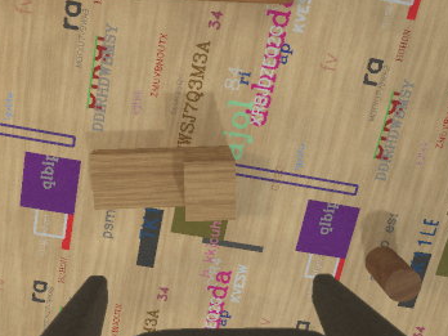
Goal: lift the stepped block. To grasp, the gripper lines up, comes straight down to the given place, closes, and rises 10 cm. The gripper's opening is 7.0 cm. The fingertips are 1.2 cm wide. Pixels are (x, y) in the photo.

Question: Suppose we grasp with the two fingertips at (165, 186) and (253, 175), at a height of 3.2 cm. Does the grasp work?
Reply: Yes.
